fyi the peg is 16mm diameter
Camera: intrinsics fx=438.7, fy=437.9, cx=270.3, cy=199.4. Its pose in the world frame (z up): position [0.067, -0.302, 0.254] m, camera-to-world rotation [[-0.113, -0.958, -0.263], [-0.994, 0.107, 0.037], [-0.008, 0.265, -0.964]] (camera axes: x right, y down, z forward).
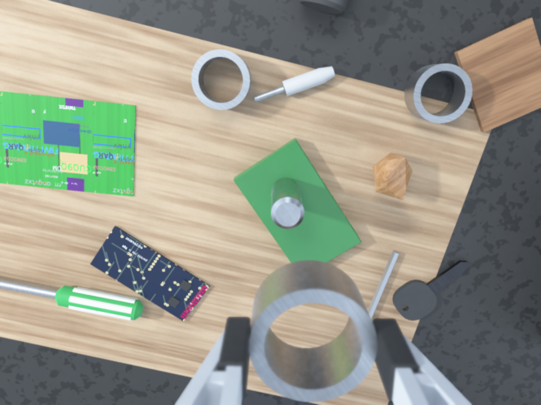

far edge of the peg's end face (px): (289, 226)
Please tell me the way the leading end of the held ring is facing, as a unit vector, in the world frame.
[-0.01, 0.00, -1.00]
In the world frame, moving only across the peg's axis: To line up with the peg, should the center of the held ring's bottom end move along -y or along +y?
+y
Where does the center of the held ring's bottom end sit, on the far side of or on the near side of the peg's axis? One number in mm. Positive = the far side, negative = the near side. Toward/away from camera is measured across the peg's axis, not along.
0.5
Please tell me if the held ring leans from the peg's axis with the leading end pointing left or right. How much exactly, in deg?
0 degrees
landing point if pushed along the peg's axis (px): (293, 214)
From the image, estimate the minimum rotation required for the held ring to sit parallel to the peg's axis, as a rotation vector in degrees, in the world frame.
[0, -1, 0]
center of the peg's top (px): (287, 214)
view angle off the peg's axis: 17 degrees
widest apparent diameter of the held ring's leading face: 110 px
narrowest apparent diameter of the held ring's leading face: 98 px
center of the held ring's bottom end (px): (307, 310)
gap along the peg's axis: 89.2 mm
